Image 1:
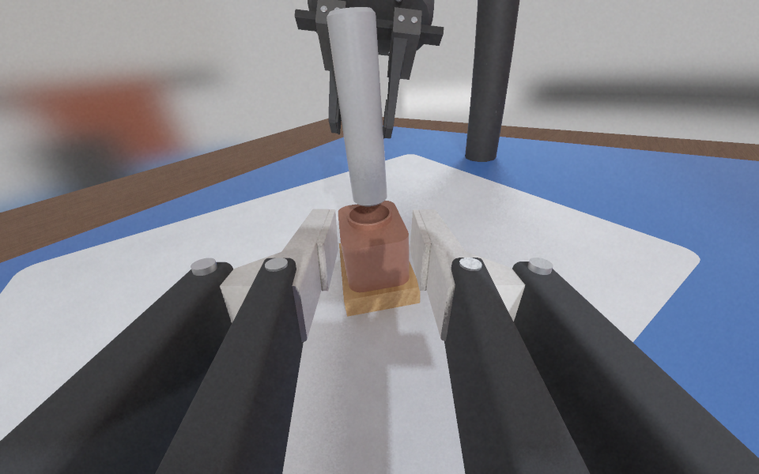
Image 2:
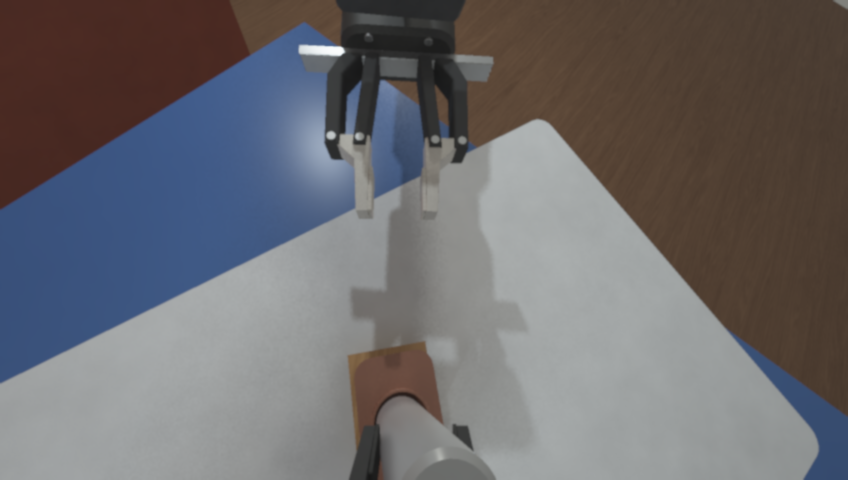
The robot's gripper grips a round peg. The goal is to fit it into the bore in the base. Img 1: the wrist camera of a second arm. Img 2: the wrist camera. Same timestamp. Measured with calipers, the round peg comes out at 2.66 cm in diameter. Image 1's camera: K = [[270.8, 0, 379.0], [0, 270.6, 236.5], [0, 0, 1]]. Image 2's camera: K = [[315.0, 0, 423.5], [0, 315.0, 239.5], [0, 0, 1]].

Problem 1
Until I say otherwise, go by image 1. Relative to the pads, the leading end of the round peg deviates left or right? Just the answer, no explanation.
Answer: right
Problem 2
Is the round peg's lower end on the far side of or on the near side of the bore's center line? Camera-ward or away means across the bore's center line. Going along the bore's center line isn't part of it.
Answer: near side
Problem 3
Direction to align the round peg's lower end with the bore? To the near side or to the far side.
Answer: far side
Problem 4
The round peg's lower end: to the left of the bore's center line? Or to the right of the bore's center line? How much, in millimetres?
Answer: 1.8 mm right
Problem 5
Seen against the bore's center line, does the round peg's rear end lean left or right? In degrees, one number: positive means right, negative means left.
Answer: 0
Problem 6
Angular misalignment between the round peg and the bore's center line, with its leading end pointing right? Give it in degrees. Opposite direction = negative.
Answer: 0
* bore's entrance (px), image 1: x=369, y=213
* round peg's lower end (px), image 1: x=370, y=199
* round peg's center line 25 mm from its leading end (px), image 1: x=367, y=168
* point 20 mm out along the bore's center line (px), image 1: x=366, y=190
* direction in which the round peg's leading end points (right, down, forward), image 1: [0.07, 0.82, 0.56]
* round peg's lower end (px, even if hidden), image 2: x=400, y=422
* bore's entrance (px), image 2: x=401, y=422
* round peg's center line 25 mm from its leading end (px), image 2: x=405, y=432
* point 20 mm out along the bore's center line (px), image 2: x=405, y=429
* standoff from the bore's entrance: 12.9 mm
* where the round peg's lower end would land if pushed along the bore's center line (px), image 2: x=398, y=418
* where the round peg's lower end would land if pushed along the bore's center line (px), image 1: x=371, y=214
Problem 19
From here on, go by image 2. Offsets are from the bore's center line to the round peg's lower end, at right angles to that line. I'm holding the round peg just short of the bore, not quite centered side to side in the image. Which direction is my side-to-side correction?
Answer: Rightward.
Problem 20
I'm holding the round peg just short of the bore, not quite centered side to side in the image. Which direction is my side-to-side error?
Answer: Leftward.
